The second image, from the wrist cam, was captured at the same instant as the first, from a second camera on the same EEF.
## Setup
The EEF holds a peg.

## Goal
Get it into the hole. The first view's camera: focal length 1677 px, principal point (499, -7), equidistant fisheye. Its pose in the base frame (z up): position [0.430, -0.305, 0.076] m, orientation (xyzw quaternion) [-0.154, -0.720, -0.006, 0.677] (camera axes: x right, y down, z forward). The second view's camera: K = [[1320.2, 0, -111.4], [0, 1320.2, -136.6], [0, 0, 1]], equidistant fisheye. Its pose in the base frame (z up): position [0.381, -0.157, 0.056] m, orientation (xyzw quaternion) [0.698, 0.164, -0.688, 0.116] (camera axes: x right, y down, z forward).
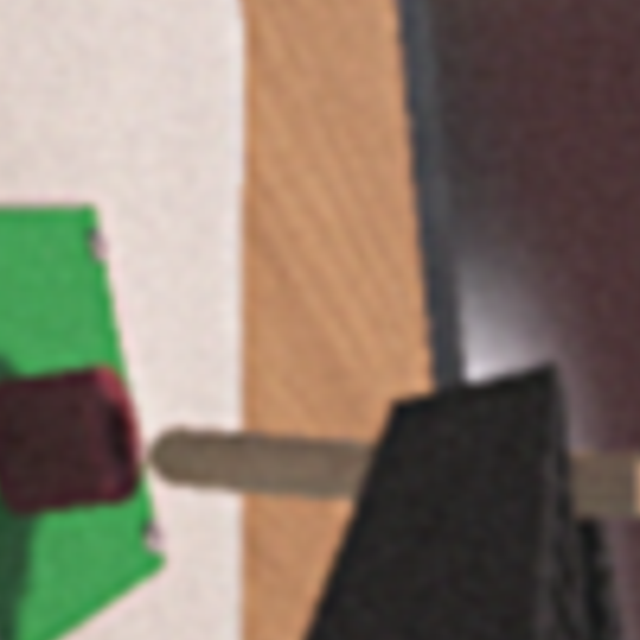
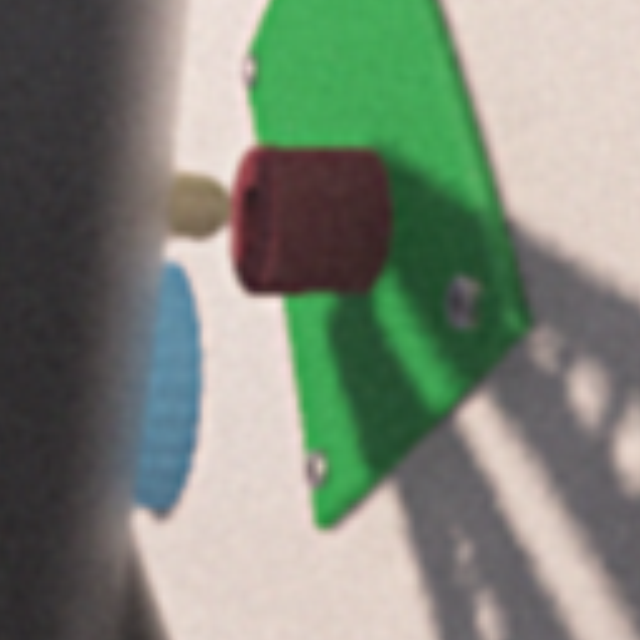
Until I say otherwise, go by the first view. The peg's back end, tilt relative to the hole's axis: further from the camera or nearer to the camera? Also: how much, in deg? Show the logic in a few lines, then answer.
If it were straight, the peg would be seen about 71° from end-on
It's seen about 70° from end-on
Its back end leans 71 - 70 = 1° nearer to the camera, so its leading end points further from the camera
Answer: nearer, 1°
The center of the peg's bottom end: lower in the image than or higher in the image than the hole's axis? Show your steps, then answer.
Leading end at (149, 454), hole at (119, 433)
Gap along the axis ≈ 3.0 mm
Pushed straight in, it lands at (122, 458)
Its miss has a component of 25.1 px toward the bottom of the picture
Scale that way ≈ 9.55 px/mm
Offset = 25.1 / 9.55 = 2.6 mm
Answer: lower
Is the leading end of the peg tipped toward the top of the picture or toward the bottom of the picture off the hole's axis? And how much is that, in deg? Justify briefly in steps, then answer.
Leading end at (149, 454)
30 mm back along its center line: (437, 476)
If it were straight, that would be at (434, 410)
The difference has a component of 65.5 px toward the bottom of the picture
At about 9.94 px/mm, that's 65.5 / 9.94 = 6.6 mm
Its back end leans asin(6.6 / 30) = 13° that way, so its leading end points toward the top of the picture
Answer: up, 13°
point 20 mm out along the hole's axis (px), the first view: (303, 405)
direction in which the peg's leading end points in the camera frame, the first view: [-0.99, -0.01, 0.14]
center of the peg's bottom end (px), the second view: (227, 210)
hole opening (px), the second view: (249, 220)
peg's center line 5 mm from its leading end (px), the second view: (181, 205)
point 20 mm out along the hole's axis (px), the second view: (49, 216)
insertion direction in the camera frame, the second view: [1.00, 0.06, 0.03]
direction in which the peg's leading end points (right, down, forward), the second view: [0.96, 0.20, 0.20]
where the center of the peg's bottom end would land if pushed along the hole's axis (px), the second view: (257, 210)
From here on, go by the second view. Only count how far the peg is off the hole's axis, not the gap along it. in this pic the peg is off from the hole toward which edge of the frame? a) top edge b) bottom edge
a
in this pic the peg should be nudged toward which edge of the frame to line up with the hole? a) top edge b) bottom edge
b
